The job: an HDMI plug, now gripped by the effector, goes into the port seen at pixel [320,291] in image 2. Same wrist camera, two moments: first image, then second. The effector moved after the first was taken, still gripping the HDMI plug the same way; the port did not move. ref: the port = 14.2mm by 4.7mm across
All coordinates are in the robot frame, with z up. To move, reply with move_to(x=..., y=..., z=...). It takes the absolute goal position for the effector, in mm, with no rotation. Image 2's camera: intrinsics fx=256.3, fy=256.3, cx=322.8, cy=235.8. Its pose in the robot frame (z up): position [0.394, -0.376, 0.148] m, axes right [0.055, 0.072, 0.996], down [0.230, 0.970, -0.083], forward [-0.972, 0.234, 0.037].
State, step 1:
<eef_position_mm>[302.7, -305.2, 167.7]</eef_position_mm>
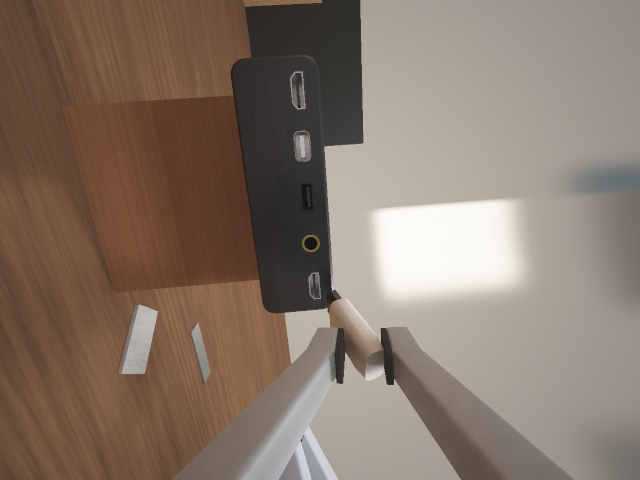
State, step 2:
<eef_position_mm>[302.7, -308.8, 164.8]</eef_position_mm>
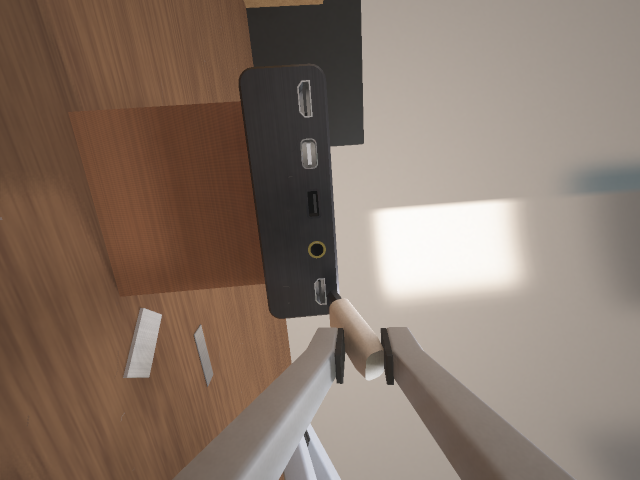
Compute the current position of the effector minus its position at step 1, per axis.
[0.0, -3.6, -2.9]
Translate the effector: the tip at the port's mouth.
move_to(x=291.4, y=-309.4, z=159.9)
